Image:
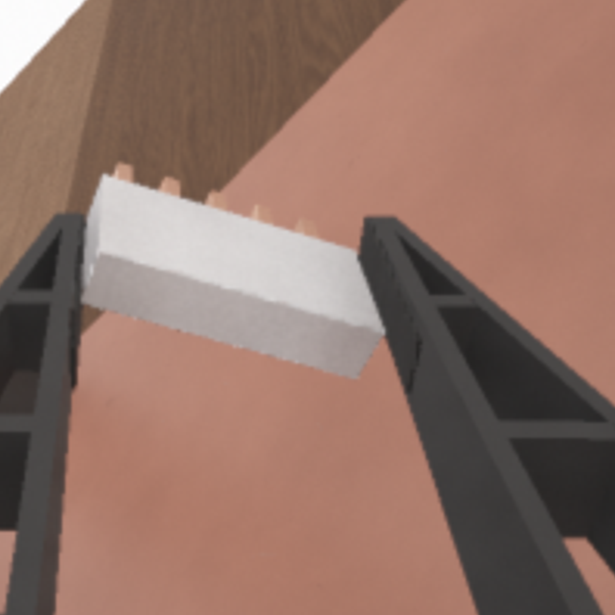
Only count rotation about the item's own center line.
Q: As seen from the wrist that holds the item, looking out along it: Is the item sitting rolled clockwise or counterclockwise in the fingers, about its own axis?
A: clockwise
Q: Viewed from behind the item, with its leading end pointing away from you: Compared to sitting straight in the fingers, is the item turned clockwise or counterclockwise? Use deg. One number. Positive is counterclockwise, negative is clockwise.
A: -18.3
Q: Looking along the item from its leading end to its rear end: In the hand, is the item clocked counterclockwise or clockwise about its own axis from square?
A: counterclockwise
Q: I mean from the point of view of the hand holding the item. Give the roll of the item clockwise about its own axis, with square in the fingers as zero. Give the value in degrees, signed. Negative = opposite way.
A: +18.3
